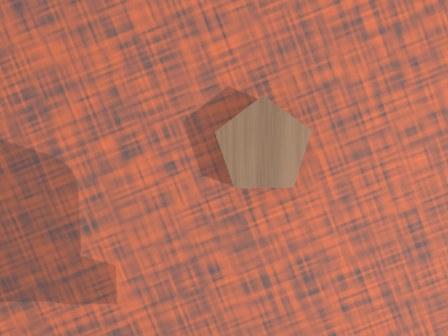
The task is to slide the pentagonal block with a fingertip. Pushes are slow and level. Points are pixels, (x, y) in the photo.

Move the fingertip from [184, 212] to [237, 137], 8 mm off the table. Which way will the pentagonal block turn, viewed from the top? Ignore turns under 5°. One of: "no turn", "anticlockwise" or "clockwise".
clockwise
